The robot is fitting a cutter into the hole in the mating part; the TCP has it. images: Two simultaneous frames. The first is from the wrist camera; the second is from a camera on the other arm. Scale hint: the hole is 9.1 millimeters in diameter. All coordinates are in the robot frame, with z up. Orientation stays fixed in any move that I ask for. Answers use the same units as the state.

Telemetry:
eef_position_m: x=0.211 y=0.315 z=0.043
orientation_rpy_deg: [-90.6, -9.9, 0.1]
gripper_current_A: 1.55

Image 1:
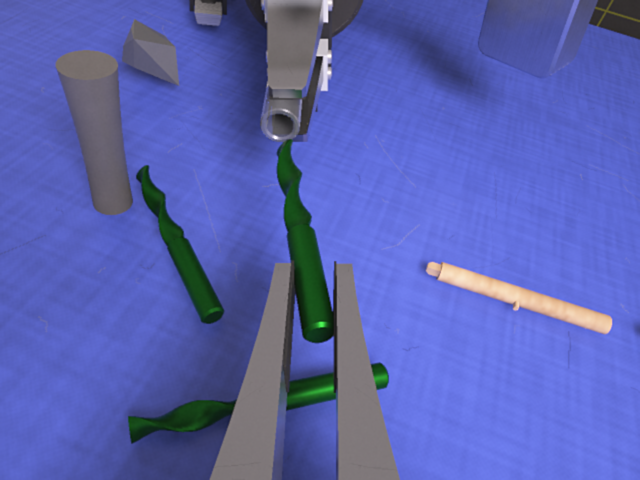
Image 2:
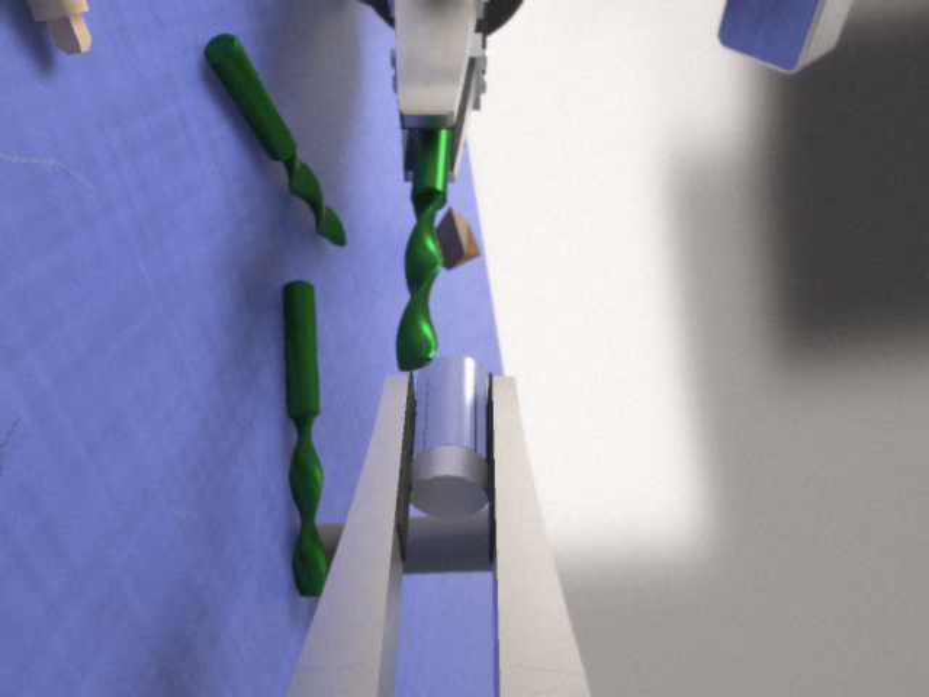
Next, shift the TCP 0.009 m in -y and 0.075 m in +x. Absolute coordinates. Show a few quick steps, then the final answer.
Now at x=0.211 y=0.315 z=0.043
Move by x=0.075 y=-0.009 z=0.000
x: 0.211 + 0.075 = 0.286
y: 0.315 - 0.009 = 0.306
z: 0.043 + 0.000 = 0.043
Final answer: x=0.286 y=0.306 z=0.043
